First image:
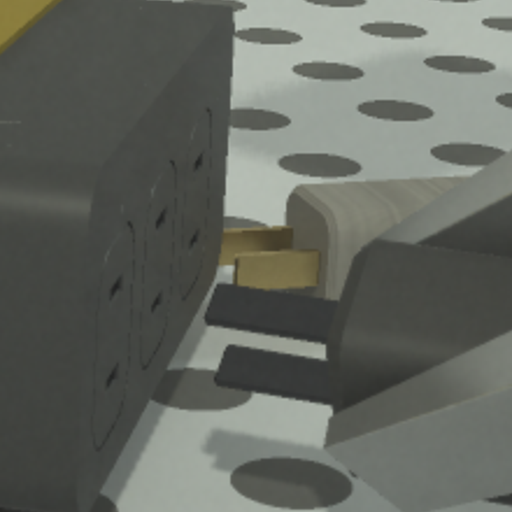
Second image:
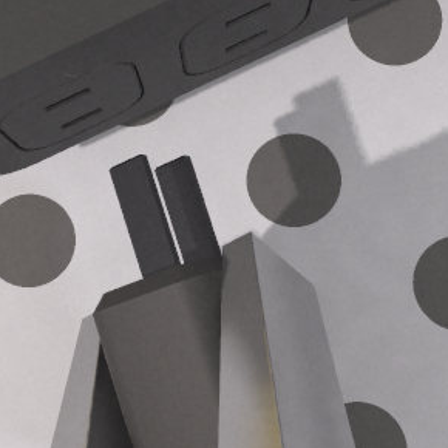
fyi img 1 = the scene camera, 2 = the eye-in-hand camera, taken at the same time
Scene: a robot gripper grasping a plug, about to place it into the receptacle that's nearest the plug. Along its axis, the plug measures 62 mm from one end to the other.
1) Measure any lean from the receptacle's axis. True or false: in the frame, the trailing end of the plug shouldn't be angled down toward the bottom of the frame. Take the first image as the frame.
True
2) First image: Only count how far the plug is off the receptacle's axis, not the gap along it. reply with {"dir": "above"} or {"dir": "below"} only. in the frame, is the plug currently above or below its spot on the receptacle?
{"dir": "above"}
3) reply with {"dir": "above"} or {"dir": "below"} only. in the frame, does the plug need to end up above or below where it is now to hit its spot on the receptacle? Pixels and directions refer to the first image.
{"dir": "below"}
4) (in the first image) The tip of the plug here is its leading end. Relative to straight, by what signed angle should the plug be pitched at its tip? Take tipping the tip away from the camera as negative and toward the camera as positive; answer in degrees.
+7°
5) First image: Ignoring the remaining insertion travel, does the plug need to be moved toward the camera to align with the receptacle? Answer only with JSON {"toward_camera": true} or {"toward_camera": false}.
{"toward_camera": true}
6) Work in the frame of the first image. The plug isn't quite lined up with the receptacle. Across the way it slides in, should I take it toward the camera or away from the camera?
toward
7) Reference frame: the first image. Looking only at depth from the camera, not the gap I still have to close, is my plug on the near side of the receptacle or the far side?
It's on the far side.
